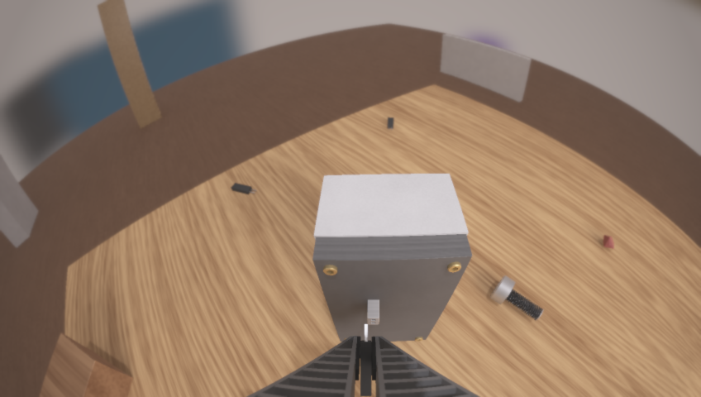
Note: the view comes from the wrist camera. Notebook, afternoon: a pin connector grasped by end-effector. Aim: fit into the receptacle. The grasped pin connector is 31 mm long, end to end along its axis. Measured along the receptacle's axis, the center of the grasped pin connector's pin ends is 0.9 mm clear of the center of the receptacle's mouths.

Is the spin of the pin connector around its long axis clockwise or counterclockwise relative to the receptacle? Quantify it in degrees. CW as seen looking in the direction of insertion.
Unclear from this view: probably between 33° clockwise and 10° counterclockwise. I'd look again from closer, or from another side.

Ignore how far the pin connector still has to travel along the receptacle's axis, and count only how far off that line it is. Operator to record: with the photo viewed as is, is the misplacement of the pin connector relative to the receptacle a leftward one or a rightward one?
Leftward

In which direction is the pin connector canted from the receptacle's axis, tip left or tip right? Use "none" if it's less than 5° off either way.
none

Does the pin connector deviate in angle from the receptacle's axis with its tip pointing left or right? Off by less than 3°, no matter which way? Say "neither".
neither

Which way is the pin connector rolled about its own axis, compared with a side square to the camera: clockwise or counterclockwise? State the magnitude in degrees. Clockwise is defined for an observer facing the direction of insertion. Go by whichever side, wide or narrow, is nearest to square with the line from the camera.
Unclear from this view: probably between 38° clockwise and 6° counterclockwise. I'd look again from closer, or from another side.

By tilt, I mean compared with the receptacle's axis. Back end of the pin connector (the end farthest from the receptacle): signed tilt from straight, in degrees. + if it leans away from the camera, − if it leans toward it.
20°
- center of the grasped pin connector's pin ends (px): (365, 324)
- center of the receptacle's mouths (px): (373, 321)
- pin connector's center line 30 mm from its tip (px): (365, 391)
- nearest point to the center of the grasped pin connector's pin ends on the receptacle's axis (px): (373, 323)
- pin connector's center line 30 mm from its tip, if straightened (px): (364, 393)
